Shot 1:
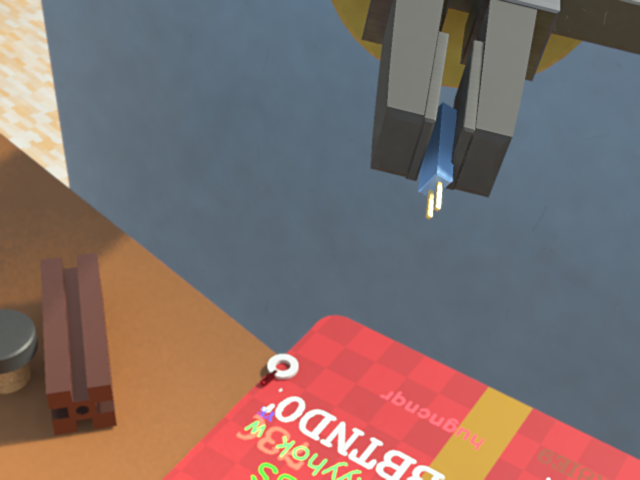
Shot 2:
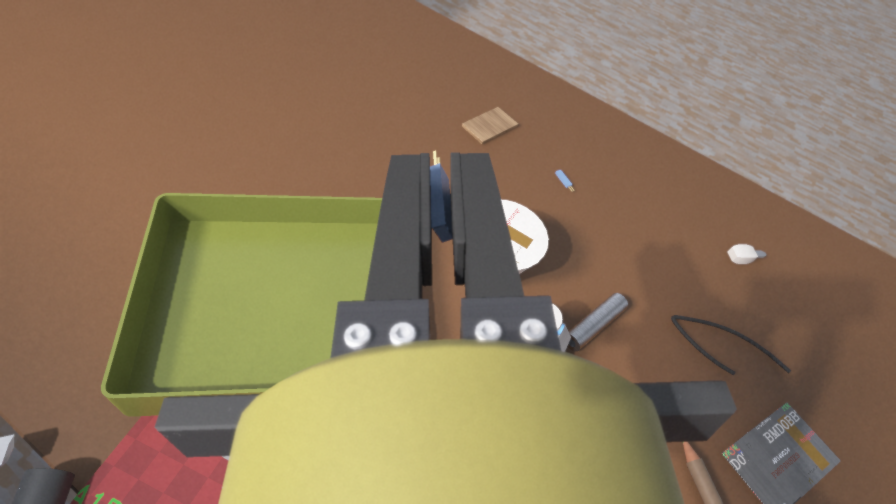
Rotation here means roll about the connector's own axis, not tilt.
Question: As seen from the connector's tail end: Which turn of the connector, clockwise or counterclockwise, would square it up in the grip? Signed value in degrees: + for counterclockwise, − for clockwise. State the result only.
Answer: -22

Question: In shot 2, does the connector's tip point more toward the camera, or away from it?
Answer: Away

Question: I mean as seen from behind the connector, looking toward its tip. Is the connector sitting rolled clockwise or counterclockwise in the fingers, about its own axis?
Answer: Counterclockwise

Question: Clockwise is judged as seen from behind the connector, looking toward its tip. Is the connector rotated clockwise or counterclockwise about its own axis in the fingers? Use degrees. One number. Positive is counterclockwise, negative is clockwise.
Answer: 22
